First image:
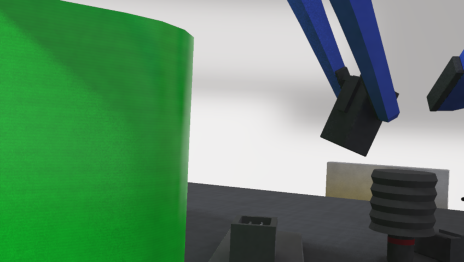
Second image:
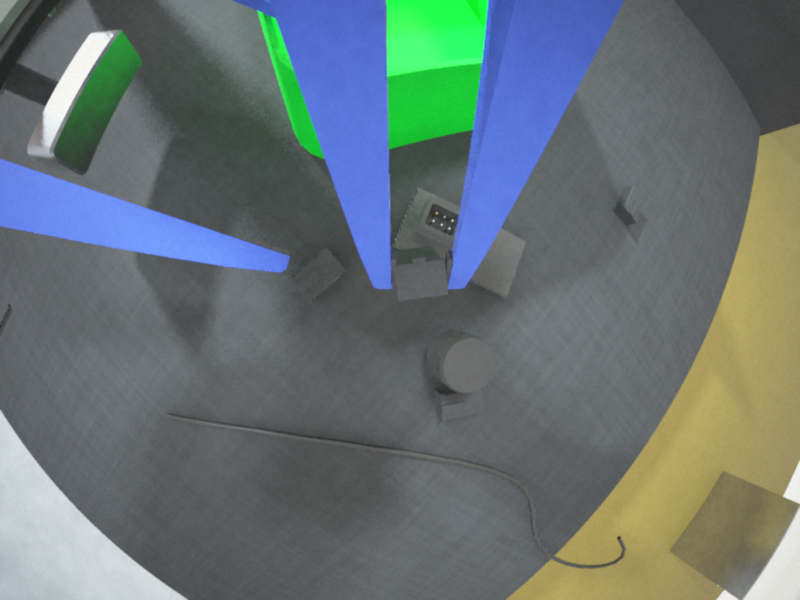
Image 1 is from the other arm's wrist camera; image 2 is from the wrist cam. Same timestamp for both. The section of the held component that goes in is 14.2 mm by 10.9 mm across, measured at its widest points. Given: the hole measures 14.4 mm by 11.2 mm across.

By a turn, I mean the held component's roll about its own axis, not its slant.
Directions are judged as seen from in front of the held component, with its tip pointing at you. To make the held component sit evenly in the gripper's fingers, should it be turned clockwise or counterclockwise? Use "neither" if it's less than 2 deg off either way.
Counterclockwise
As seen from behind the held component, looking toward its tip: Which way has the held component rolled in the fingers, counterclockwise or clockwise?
Counterclockwise
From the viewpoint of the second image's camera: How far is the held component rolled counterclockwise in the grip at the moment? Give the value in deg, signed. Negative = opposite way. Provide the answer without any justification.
8
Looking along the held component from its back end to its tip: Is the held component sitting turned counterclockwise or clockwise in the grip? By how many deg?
Counterclockwise, 8 deg
